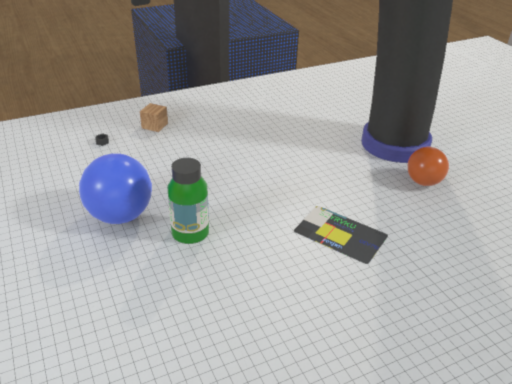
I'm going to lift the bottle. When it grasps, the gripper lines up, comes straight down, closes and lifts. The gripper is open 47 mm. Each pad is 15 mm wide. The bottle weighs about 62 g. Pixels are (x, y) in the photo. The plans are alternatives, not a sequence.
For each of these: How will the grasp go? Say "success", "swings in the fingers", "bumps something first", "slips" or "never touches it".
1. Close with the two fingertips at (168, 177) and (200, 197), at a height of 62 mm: success
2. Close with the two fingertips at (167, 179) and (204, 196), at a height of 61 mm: success
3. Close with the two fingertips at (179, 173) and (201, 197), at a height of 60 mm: success
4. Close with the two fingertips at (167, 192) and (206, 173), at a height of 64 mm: success
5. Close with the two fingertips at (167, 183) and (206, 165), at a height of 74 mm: success
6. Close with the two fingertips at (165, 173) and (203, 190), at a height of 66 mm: success
